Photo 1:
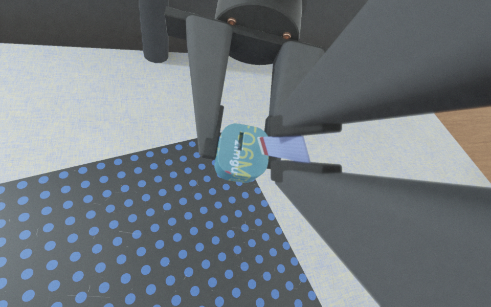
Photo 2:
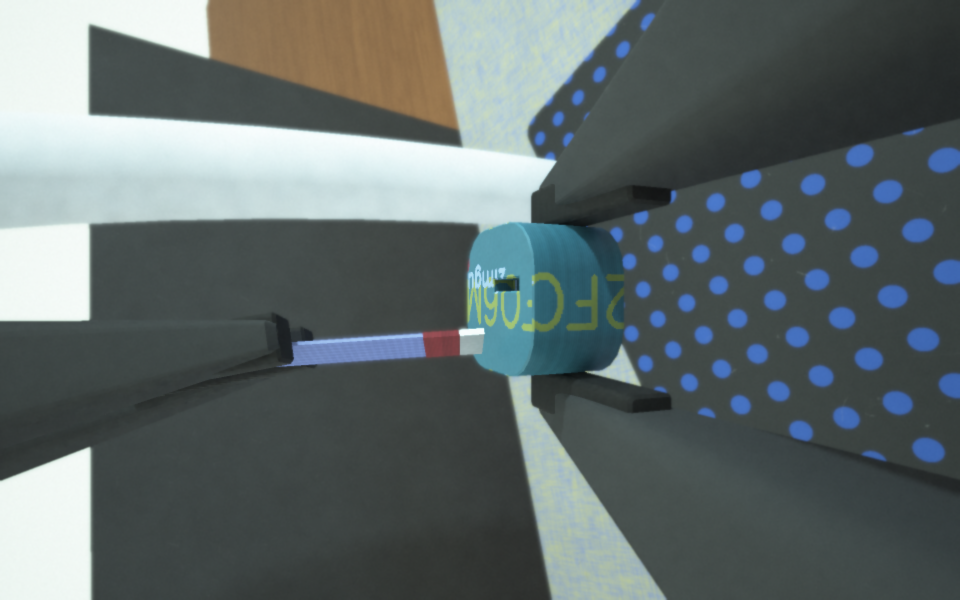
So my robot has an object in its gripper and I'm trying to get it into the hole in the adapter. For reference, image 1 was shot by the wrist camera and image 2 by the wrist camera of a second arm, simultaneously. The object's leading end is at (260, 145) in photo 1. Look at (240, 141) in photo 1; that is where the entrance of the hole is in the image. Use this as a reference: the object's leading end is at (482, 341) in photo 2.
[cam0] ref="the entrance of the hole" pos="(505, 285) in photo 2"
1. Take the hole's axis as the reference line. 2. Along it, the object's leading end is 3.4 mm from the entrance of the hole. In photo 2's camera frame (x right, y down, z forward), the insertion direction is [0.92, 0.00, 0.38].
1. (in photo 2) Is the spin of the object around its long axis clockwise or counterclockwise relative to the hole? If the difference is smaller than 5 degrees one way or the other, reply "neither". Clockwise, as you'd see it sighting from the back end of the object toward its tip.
Counterclockwise

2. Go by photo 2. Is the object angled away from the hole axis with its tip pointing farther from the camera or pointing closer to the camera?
Closer

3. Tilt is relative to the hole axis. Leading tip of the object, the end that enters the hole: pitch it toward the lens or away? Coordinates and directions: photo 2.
Away

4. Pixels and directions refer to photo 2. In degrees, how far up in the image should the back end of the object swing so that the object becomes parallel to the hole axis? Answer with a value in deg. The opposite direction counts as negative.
3.0

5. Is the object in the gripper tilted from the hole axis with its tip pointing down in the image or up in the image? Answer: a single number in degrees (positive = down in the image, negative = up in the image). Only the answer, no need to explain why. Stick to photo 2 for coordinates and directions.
-3.0

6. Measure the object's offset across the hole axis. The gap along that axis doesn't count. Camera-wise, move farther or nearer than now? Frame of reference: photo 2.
Nearer

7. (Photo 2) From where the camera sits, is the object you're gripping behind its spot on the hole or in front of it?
Behind

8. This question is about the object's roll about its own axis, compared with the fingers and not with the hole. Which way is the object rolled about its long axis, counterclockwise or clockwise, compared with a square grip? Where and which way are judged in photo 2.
Counterclockwise
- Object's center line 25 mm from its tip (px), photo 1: (277, 147)
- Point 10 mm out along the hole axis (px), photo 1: (245, 134)
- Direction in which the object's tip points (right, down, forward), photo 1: [-0.22, -0.06, 0.97]
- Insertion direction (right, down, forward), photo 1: [-0.21, 0.27, 0.94]
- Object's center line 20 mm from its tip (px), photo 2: (365, 349)
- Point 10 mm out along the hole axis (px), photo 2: (450, 284)
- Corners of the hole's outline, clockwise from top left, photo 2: (493, 279), (518, 277), (518, 290), (493, 291)
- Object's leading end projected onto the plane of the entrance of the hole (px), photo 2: (500, 340)
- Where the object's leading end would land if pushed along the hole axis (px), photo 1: (258, 147)

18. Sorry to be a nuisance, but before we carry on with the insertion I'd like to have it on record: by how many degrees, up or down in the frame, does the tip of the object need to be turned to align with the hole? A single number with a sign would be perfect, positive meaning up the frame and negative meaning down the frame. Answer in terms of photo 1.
-18.9°

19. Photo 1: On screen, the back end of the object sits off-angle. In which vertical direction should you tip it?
Up
